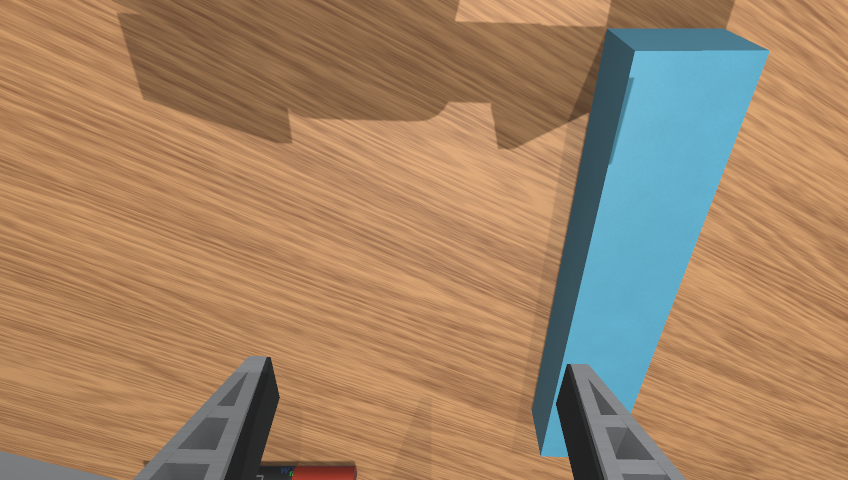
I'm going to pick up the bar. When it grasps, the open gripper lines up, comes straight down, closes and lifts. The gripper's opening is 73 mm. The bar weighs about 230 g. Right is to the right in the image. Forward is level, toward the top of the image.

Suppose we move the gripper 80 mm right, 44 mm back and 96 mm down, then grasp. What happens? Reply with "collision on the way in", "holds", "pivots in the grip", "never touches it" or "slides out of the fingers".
holds
